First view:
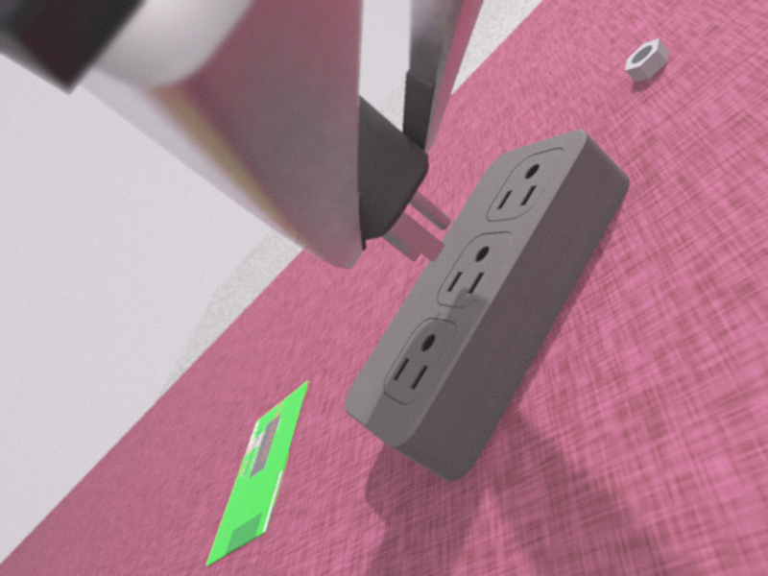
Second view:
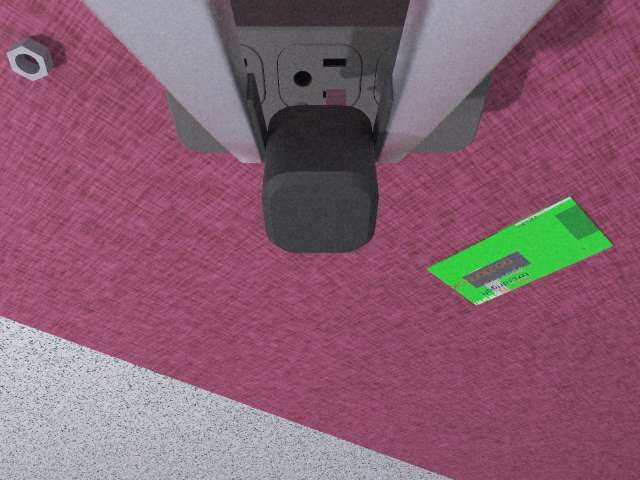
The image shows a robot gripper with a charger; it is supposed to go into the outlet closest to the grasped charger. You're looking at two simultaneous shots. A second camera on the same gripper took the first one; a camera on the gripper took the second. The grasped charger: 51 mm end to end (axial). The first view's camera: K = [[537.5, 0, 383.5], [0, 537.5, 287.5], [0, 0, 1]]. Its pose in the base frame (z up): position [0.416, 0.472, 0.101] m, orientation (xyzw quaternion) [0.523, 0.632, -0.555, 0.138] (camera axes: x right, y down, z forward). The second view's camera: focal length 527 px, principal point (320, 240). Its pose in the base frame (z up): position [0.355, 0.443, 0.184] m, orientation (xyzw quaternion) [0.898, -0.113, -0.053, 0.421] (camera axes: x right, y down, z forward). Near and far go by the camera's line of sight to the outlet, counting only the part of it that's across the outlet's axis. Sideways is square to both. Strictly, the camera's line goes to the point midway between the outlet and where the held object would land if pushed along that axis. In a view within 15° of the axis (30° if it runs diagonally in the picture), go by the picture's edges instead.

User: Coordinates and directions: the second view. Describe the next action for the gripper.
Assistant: It's lined up and straight, so guide it straight in.
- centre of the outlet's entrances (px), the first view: (472, 269)
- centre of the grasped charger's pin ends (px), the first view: (437, 240)
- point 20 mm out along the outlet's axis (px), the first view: (427, 231)
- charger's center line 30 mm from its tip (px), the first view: (363, 180)
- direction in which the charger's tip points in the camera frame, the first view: [0.76, 0.55, 0.35]
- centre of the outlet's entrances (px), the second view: (319, 79)
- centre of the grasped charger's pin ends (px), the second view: (319, 106)
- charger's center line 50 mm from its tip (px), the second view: (320, 219)
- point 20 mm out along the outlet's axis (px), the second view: (319, 114)
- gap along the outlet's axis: 15.5 mm
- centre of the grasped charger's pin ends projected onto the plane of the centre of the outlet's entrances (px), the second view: (319, 79)
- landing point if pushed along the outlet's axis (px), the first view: (472, 268)
